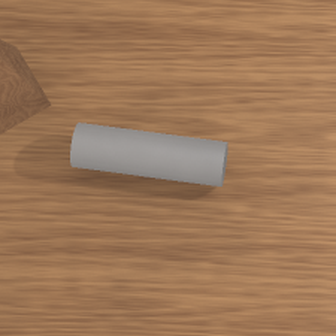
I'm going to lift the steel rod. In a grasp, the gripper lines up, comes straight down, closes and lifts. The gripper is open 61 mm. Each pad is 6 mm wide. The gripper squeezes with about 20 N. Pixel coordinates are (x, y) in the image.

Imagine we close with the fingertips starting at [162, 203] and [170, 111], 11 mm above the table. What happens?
It's held firmly, and lifts cleanly.
